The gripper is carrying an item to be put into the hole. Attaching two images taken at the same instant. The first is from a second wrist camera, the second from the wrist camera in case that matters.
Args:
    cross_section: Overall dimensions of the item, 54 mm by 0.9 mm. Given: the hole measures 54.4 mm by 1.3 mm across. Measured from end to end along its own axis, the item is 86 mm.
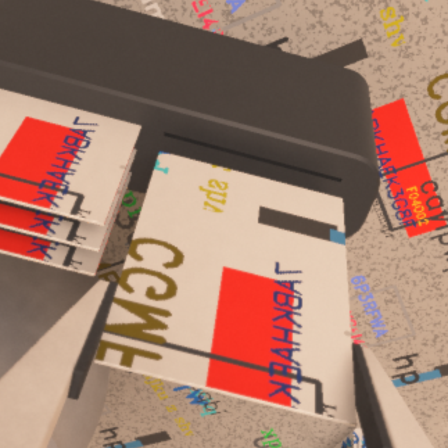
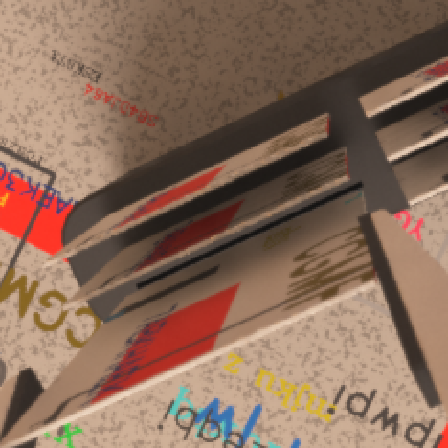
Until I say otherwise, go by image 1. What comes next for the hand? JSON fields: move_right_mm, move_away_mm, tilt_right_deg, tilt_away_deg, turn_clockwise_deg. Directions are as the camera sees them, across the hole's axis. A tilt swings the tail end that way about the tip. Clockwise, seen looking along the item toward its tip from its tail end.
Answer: {"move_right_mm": -0.1, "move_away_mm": 0.0, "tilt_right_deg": 0, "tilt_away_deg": 0, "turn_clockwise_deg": 0}
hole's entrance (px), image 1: (253, 157)
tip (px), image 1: (251, 176)
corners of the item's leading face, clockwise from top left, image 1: (164, 152), (338, 197), (336, 199), (163, 154)
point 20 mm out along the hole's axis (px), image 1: (248, 192)
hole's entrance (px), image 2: (248, 235)
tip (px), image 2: (243, 245)
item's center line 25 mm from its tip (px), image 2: (231, 269)
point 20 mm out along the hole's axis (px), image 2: (240, 253)
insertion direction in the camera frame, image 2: [0.10, -0.03, 0.99]
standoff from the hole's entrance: 11 mm
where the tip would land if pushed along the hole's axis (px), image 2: (247, 236)
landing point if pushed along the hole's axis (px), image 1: (253, 157)
